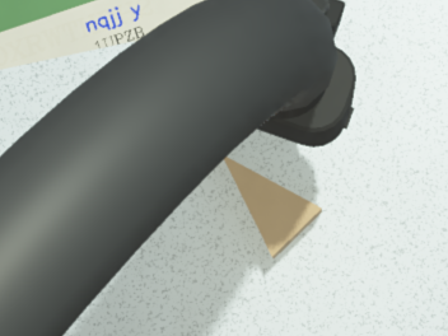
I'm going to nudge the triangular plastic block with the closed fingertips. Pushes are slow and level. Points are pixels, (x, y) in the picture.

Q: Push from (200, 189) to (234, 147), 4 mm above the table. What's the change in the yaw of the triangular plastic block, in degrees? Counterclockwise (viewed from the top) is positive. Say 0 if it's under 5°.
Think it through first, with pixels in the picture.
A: In the picture, it goes mostly up.
The center of mass is at (272, 208).
The push's line passes left of the center of mass.
Pushing up, left of the center of mass, turns it clockwise.
Answer: -22
